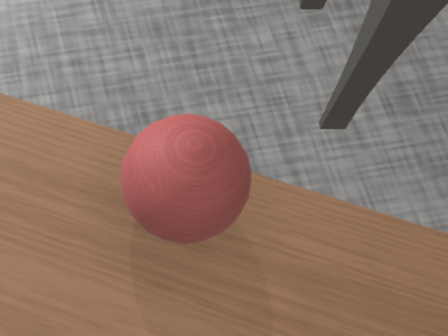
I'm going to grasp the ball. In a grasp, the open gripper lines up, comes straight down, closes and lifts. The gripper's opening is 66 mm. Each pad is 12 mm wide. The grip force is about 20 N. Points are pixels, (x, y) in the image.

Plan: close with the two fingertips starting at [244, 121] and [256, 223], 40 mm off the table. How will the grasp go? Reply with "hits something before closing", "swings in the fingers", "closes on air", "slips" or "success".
slips
